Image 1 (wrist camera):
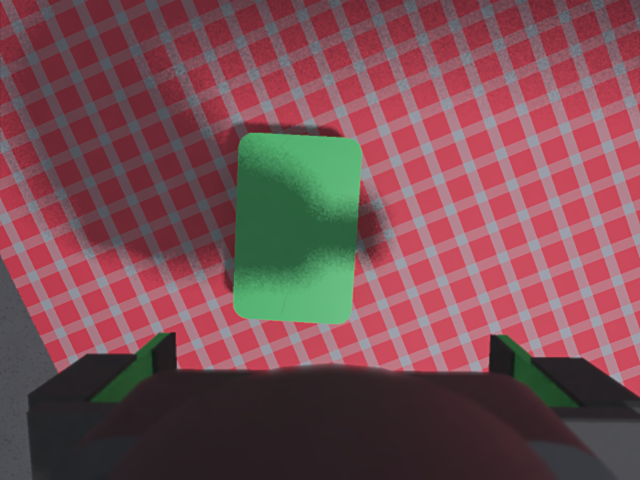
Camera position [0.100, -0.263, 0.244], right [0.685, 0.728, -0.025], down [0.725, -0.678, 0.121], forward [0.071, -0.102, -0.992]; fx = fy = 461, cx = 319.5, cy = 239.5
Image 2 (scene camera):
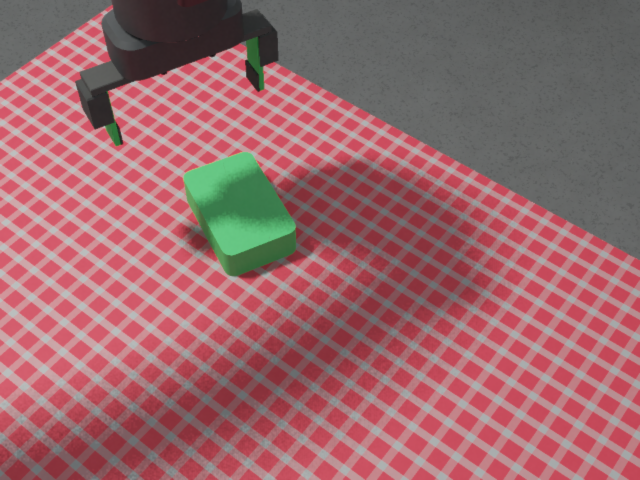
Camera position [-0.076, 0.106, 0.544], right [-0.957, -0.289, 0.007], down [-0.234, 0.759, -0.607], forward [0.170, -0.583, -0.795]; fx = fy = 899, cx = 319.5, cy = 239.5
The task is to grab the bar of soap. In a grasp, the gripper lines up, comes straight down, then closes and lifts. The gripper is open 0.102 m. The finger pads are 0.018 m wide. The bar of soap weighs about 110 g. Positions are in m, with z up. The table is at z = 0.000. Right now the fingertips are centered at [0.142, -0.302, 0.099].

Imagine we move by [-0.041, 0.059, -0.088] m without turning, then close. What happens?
A finger hits the bar of soap on the way in.

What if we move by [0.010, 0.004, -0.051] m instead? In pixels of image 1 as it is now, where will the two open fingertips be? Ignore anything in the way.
[237, 325] and [470, 327]

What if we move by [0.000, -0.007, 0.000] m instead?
[163, 371] and [472, 374]

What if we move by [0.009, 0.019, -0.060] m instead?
[264, 295] and [489, 296]
